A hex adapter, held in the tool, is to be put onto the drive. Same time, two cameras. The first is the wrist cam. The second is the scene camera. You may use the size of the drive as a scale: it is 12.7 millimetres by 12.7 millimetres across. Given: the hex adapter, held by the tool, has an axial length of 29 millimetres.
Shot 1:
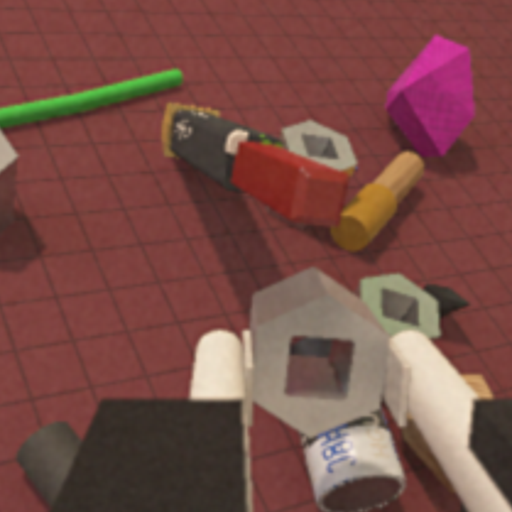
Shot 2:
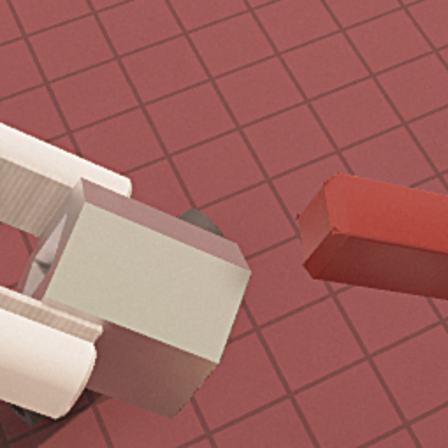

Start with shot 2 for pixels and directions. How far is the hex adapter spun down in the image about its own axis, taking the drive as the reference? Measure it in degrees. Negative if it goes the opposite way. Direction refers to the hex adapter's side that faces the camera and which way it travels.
-4.2

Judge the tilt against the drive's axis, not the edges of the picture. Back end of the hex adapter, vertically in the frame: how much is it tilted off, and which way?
13.2°, up

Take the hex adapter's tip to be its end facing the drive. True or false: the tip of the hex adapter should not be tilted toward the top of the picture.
False

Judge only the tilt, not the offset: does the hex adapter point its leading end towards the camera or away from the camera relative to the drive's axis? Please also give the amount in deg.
towards, 7.8 deg

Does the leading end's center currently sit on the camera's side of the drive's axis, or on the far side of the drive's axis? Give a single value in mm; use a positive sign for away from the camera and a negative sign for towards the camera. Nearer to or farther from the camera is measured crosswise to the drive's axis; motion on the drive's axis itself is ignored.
+23.7

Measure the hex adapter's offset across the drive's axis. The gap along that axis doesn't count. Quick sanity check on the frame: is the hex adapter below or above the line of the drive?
Below

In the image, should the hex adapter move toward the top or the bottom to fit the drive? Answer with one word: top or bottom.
top
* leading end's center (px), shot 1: (305, 329)
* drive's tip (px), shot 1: (323, 199)
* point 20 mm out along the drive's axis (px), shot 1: (358, 216)
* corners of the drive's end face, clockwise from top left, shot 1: (306, 173), (348, 179), (339, 224), (297, 219)
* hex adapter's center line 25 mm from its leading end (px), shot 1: (317, 362)
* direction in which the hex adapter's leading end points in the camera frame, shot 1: [0.00, -0.31, 0.95]
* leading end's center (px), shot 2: (206, 329)
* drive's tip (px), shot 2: (314, 223)
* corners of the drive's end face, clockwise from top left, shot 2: (325, 177), (335, 230), (302, 269), (294, 216)
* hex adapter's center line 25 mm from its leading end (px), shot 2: (65, 272)
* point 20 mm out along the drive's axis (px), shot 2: (195, 201)
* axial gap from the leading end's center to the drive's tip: 3.9 mm
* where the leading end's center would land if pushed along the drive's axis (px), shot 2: (228, 331)
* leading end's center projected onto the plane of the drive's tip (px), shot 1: (300, 324)
